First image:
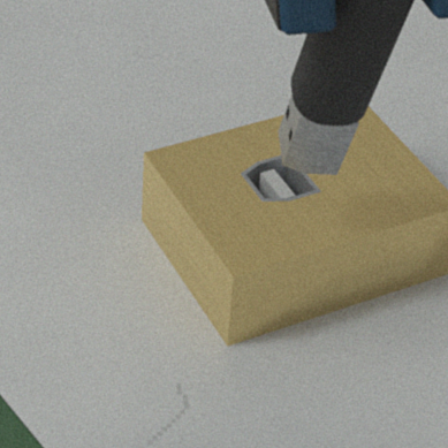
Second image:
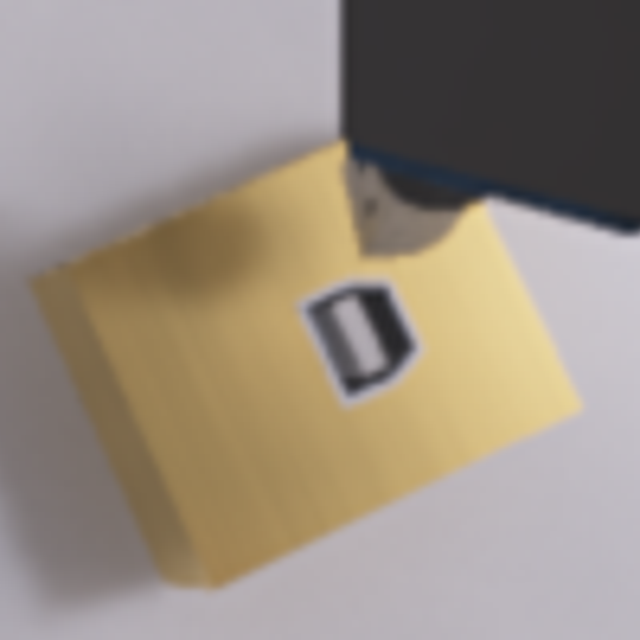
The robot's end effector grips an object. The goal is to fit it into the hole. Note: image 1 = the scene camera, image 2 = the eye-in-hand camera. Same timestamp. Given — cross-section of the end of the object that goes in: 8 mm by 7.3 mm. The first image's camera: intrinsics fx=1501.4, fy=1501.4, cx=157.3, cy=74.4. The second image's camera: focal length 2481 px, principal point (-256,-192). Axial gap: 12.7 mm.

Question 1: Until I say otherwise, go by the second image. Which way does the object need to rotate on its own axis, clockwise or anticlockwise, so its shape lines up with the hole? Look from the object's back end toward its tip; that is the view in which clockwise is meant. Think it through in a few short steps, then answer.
Across its tip, its midline runs from (349,214) to (437,208)
Matched to the hole, that would run from (355,229) to (431,194)
So it's rolled about 21° clockwise
Answer: anticlockwise

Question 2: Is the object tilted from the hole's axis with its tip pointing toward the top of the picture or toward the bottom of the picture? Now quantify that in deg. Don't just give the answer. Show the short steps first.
Tip at (393,211)
10 mm back along its center line: (425,162)
If it were straight, that would be at (445,196)
The difference has a component of 38.0 px toward the top of the picture
At about 13.21 px/mm, that's 38.0 / 13.21 = 2.9 mm
Its back end leans asin(2.9 / 10) = 17° that way, so its tip points toward the bottom of the picture
Answer: 17° down

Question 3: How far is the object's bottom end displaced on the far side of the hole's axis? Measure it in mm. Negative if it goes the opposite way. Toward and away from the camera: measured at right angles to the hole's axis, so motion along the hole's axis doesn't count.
0.0
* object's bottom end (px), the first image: (306,150)
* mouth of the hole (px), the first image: (278,179)
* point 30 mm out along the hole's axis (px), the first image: (296,5)
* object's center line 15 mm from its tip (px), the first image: (333,82)
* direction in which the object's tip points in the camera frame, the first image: [-0.15, 0.61, 0.77]
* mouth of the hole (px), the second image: (363,334)
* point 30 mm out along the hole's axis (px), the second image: (521,308)
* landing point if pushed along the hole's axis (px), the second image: (334,228)
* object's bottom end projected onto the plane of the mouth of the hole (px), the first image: (298,221)

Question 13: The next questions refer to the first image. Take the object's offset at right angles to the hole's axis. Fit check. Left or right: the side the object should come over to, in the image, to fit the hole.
Left

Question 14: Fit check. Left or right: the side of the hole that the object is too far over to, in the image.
Right

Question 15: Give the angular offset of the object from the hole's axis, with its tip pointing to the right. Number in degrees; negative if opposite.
-9

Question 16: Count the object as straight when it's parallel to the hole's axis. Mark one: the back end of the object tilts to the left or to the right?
right
